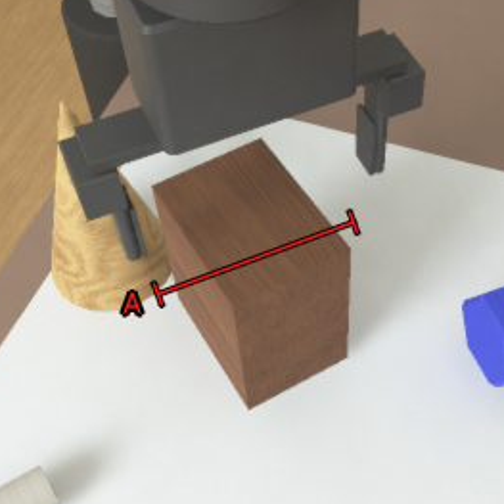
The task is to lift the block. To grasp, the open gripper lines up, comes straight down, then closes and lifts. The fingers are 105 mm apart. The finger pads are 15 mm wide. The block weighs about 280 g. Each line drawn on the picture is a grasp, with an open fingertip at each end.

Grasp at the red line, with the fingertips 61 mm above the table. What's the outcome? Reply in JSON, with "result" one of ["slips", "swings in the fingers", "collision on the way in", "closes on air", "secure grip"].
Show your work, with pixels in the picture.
Open fingertips: (157, 294) and (353, 222)
Way in: clear.
The fingers overlap it by 33 mm from their tips.
Width at the pads: 61 mm
Once gripped, the pads press on it about 5° from head-on.
Weight: about 280 g
Center of mass: (254, 276), 2 mm horizontally from the middle of where it's gripped
The pads can hold that.
Answer: {"result": "secure grip"}
